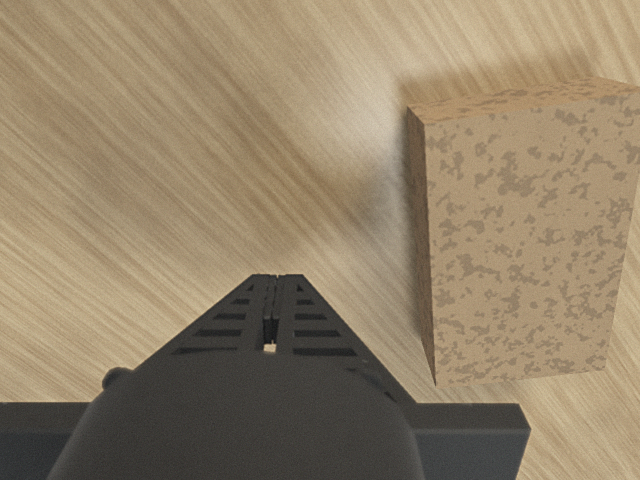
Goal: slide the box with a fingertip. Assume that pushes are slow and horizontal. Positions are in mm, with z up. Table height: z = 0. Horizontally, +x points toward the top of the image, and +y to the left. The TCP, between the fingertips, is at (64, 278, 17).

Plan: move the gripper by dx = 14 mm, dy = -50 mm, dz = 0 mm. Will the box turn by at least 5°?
Yes.
